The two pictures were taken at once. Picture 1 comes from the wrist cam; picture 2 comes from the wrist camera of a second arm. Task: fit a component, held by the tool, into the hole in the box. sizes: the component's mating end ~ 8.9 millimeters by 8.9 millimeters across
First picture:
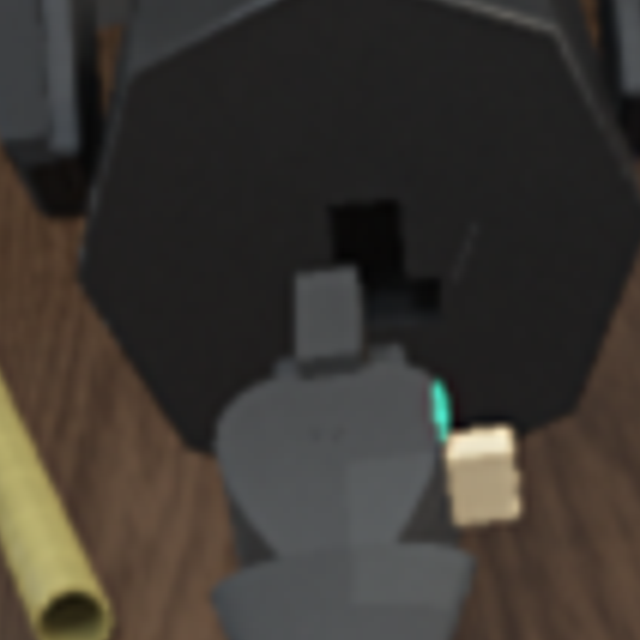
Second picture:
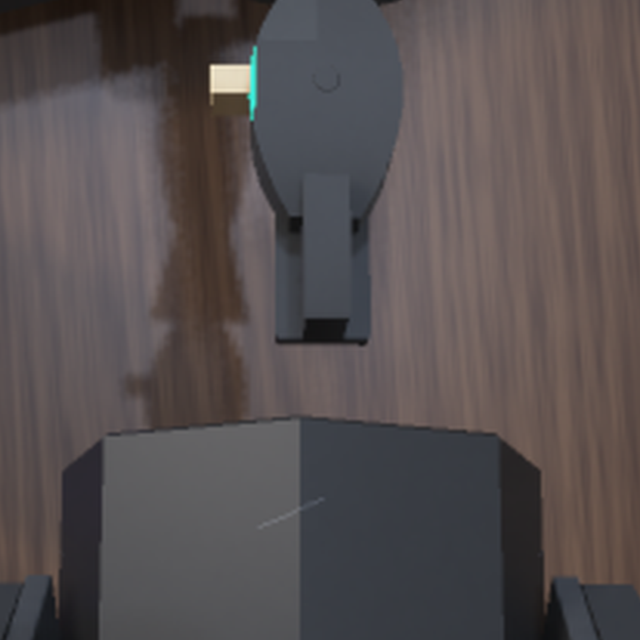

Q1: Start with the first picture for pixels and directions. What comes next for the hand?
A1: Roll the component 2 deg clockwise, as seen from its back end. Move the component 2.7 mm to the right and 1.1 mm further from the camera. Then push it straight in.
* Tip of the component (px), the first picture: (334, 327)
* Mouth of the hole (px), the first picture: (369, 266)
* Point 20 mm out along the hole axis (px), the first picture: (377, 390)
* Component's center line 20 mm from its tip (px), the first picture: (339, 468)
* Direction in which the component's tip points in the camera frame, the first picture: [-0.02, -0.56, 0.83]
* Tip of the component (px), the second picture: (324, 332)
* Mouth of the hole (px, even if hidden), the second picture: (295, 469)
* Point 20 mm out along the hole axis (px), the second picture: (295, 258)
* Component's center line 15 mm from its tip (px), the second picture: (324, 176)
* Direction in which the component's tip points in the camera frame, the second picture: [-0.01, 0.99, -0.15]
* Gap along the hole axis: 12.5 mm
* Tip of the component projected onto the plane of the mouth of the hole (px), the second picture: (324, 467)
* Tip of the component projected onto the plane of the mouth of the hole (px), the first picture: (332, 253)

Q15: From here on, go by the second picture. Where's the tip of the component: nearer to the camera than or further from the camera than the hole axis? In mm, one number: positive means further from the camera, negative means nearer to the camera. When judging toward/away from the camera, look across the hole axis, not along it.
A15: -1.2

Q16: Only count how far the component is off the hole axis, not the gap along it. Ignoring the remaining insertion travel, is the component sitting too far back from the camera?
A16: No.

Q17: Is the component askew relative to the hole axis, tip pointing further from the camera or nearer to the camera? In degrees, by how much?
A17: 0 deg

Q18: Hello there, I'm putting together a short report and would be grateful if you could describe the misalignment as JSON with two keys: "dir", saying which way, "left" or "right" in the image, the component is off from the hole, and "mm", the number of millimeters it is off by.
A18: {"dir": "right", "mm": 2.6}

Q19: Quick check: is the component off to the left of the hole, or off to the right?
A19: It's off to the right.
